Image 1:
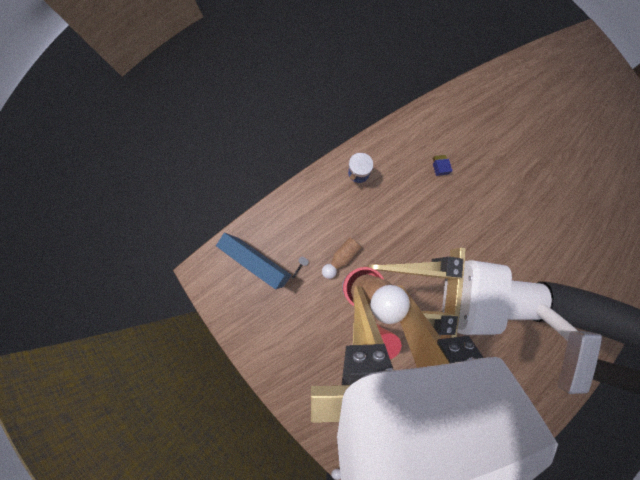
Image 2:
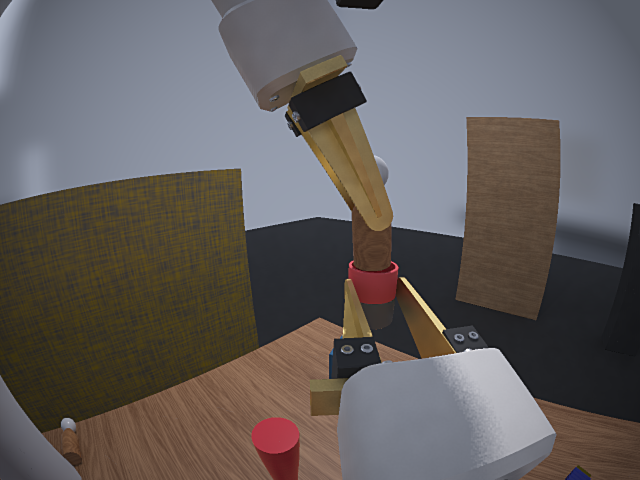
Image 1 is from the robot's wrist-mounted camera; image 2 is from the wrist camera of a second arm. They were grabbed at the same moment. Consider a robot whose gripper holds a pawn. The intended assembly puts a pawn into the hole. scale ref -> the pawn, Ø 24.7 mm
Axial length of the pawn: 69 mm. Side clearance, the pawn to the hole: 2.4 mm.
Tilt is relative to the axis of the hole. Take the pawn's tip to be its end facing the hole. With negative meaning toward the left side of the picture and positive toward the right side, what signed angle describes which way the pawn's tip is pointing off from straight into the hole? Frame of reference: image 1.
-5.6°
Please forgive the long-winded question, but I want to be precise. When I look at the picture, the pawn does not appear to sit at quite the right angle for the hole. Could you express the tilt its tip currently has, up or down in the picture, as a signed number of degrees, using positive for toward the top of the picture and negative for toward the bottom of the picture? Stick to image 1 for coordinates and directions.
+5.9°
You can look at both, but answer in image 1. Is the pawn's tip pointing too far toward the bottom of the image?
No
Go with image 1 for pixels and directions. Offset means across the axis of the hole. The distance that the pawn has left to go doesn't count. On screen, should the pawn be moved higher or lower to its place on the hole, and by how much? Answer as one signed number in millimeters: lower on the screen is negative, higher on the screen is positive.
+2 mm
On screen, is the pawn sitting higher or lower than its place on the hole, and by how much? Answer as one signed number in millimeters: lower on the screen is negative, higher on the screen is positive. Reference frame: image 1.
-2 mm
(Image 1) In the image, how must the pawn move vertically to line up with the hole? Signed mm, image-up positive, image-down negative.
+2 mm
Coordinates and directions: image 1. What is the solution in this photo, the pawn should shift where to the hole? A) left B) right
A
